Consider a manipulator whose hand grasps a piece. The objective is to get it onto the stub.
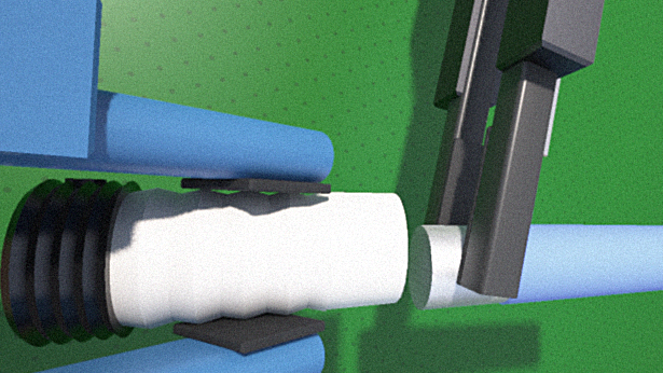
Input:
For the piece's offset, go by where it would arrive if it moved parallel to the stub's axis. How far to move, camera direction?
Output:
4 mm away from the camera.
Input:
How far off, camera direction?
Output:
4 mm too close to the camera.
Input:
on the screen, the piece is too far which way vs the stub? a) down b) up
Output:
b
